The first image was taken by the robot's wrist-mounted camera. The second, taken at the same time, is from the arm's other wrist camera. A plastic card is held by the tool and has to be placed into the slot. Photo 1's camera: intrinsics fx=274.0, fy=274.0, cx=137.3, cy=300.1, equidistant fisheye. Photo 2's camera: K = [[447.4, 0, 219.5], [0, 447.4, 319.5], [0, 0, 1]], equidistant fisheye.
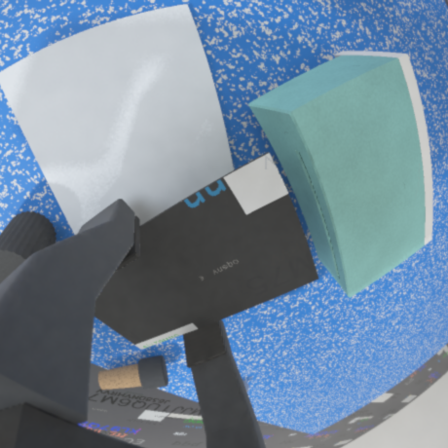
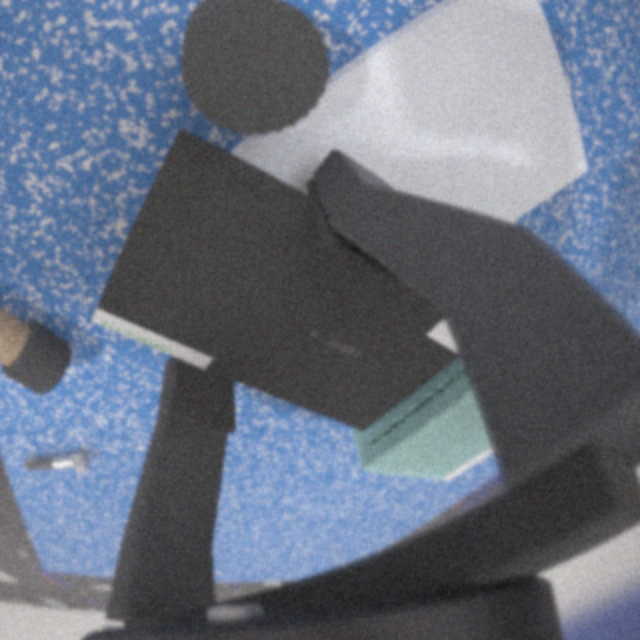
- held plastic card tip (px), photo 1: [301, 225]
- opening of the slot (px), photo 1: [324, 224]
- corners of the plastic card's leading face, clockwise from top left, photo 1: [270, 156], [271, 157], [318, 276], [317, 274]
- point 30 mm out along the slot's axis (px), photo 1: [251, 269]
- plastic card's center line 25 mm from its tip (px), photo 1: [233, 258]
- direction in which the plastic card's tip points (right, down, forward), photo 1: [0.77, -0.37, -0.52]
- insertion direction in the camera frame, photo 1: [0.77, -0.48, -0.42]
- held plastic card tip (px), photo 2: [426, 382]
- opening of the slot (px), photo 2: [430, 397]
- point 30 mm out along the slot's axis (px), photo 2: [357, 375]
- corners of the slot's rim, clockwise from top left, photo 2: [371, 439], [495, 339], [497, 343], [372, 443]
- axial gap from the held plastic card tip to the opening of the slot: 8.4 mm
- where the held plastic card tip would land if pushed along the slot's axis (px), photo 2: [443, 388]
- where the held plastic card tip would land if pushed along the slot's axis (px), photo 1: [321, 212]
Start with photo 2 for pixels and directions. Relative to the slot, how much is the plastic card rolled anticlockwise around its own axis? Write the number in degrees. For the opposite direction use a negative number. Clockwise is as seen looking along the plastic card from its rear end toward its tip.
-2
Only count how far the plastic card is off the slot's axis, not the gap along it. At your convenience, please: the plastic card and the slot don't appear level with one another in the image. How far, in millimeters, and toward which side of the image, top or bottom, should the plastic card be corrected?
Toward the bottom, 3.6 mm
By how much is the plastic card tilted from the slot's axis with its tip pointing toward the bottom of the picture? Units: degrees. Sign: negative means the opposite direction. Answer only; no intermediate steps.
6
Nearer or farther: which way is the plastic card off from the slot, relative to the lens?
Nearer
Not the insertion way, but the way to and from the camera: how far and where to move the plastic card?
4.1 mm farther from the camera
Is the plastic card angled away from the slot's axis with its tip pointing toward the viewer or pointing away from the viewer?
toward
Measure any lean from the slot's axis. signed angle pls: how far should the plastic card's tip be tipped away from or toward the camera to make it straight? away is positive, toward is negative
+6°
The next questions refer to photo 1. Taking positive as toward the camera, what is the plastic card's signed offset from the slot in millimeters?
+4.1 mm
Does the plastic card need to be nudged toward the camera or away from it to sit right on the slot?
Away from it
